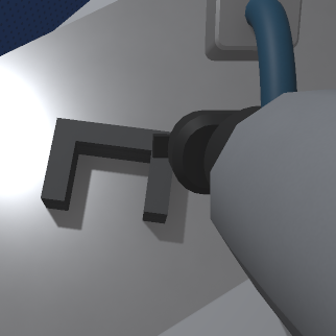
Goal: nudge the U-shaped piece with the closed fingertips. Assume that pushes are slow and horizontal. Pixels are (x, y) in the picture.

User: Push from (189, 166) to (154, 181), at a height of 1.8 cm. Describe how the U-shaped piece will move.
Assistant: It slides, and turns clockwise by about 10° (seen from above).
